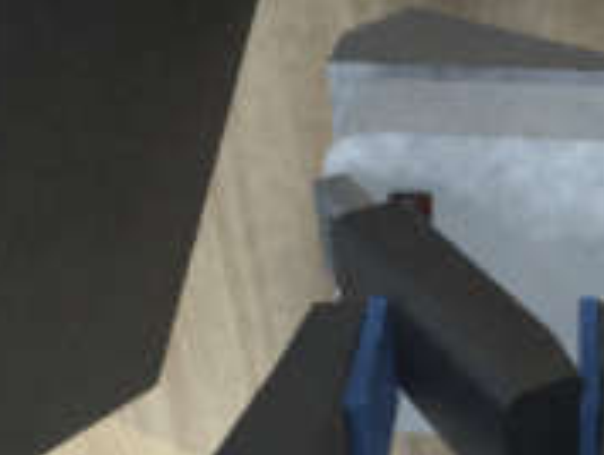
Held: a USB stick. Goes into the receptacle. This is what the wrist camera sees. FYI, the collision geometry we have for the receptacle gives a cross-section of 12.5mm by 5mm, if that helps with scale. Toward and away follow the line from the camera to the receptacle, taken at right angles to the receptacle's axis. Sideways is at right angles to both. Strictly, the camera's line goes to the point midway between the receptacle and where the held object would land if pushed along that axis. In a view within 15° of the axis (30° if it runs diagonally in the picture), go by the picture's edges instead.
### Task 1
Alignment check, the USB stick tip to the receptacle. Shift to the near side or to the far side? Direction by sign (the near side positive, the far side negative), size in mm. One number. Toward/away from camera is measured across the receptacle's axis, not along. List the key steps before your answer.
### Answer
Tip at [335, 222], receptacle at [414, 238]
Gap along the axis ≈ 5.6 mm
Pushed straight in, it lands at [343, 201]
Its miss has a component of 13.5 px to the near side
Scale that way ≈ 7.06 px/mm
Offset = 13.5 / 7.06 = 1.9 mm
Answer: -1.9
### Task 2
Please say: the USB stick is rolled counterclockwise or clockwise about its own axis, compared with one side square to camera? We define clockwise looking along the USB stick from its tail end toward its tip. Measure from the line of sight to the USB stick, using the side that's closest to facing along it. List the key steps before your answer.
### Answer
Across its tip, its midline runs from [317, 226] to [353, 218]
Square to the camera, that would run from [321, 235] to [349, 209]
So it's rolled about 33° clockwise
Answer: Clockwise
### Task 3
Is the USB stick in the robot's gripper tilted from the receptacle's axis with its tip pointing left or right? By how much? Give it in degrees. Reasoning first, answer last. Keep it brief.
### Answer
Tip at [335, 222]
30 mm back along its center line: [447, 338]
If it were straight, that would be at [283, 365]
The difference has a component of 149.3 px right
At about 10.3 px/mm, that's 149.3 / 10.3 = 14.5 mm
Its tail end leans asin(14.5 / 30) = 29° that way, so its tip points left
Answer: 29 degrees left
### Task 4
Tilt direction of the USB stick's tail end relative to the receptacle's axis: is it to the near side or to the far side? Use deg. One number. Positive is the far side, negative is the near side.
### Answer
-12
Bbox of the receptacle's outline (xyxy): [391, 192, 435, 281]
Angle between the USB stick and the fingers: 31 degrees
